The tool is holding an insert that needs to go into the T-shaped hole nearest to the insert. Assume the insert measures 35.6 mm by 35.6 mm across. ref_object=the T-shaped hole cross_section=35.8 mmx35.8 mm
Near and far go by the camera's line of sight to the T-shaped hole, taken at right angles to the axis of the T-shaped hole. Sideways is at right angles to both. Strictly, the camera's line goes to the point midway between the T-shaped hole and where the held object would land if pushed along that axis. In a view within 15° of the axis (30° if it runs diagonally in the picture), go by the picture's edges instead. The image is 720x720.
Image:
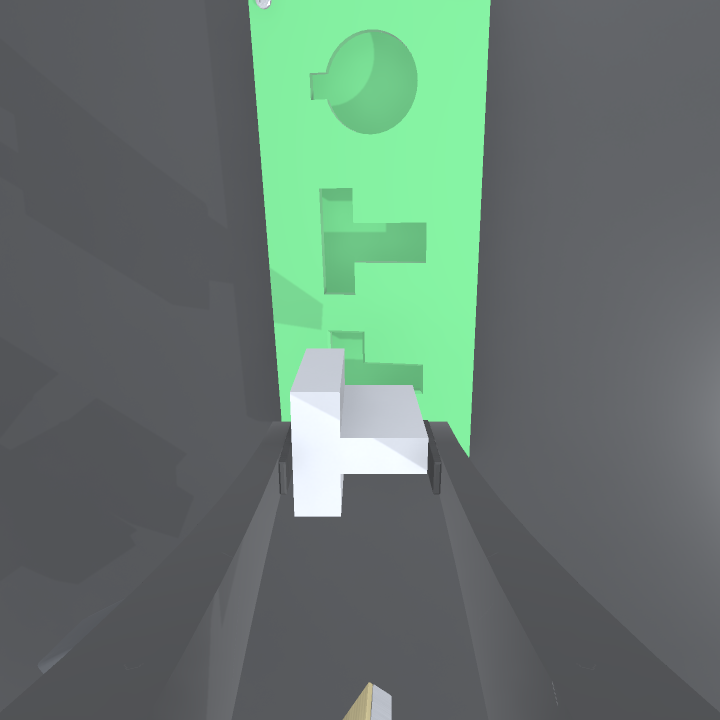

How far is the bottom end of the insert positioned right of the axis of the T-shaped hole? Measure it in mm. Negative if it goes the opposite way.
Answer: -1.8
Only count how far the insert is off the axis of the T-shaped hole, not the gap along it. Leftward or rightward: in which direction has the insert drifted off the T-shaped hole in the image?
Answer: Leftward
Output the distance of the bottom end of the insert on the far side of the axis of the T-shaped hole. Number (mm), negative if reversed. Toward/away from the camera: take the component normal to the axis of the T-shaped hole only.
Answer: -3.9
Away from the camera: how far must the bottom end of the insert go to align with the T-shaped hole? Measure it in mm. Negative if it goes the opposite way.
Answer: 3.9
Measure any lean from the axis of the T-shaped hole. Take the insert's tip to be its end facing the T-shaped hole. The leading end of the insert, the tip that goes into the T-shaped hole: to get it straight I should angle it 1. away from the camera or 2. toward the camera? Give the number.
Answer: 2
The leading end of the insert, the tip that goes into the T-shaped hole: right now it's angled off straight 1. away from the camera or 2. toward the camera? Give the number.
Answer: 1
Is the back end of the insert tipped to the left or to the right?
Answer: right
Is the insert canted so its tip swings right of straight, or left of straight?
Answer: Left
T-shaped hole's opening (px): [375, 377]
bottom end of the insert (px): [359, 399]
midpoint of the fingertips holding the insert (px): [359, 433]
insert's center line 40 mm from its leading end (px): [359, 449]
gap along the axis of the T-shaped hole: 32.0 mm
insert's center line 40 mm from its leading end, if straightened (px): [332, 456]
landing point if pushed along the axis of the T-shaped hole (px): [374, 367]
